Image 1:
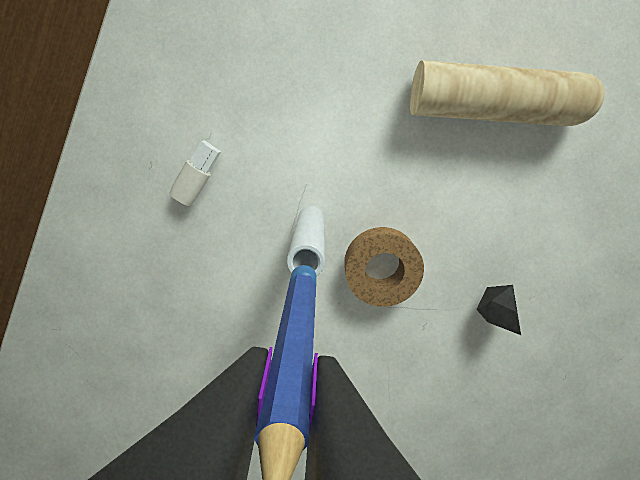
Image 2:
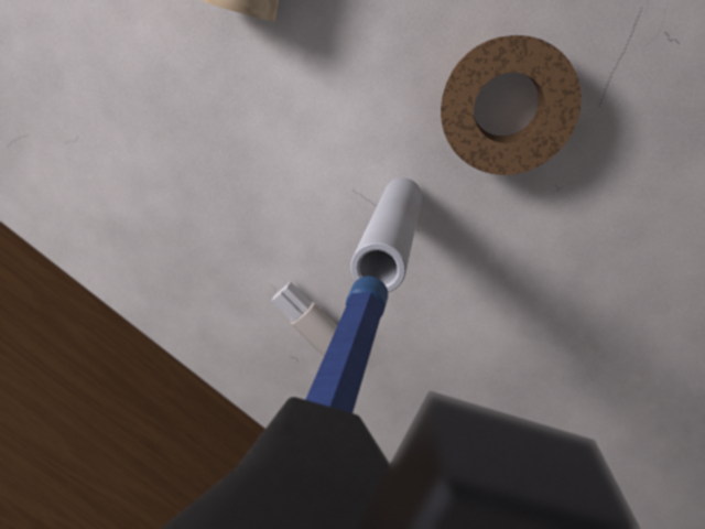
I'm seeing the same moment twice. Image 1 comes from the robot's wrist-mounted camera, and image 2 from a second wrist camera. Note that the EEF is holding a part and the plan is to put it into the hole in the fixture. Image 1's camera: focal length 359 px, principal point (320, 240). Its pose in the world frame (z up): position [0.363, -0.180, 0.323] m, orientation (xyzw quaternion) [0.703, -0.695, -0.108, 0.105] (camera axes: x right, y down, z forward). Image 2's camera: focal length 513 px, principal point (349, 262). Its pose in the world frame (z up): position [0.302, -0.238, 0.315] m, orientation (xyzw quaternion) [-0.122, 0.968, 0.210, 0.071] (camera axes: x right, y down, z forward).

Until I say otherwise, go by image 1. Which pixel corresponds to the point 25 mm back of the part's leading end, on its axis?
(299, 305)
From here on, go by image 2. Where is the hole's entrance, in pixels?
(377, 269)
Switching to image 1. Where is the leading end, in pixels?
(303, 276)
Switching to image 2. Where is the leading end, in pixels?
(370, 291)
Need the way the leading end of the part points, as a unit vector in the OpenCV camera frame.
[0.20, -0.39, 0.90]
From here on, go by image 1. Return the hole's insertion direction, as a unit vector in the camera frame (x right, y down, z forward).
[0.01, -0.30, 0.95]
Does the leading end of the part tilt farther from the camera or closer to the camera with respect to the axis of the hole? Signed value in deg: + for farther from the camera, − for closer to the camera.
0
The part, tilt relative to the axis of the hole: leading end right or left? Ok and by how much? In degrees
0°
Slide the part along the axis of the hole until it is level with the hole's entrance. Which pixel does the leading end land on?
(305, 262)
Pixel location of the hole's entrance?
(305, 262)
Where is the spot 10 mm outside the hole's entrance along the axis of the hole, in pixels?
(304, 271)
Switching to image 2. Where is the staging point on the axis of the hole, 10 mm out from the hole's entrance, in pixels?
(372, 283)
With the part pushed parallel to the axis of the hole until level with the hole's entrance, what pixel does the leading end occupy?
(378, 269)
